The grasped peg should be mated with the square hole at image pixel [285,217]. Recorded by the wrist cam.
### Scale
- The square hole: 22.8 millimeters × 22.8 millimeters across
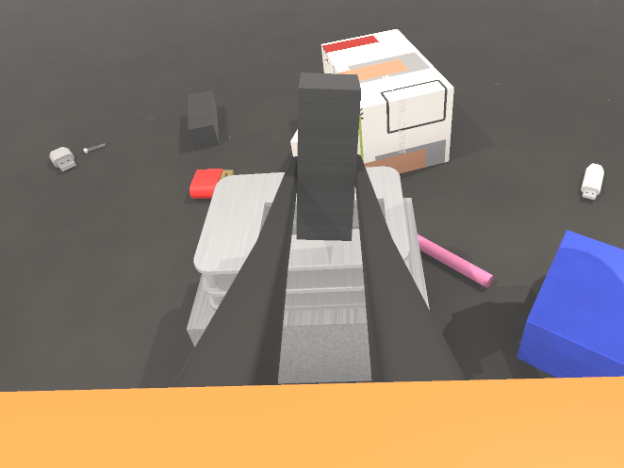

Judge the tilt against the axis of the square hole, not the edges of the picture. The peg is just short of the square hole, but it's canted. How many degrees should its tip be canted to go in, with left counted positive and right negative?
-10°

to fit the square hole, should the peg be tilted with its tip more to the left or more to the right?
right

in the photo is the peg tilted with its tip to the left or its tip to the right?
left

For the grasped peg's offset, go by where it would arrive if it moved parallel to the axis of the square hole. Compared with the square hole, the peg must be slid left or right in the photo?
Left

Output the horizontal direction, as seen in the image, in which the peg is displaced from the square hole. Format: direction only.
right

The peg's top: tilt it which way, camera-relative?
Toward the camera.

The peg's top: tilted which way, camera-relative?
Away from the camera.

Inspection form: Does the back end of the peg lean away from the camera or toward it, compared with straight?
The back end leans 13° away from the camera.

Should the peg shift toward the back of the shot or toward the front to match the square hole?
Toward the back

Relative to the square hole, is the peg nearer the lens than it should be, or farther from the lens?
Nearer

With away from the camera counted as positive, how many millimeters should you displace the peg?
29 mm
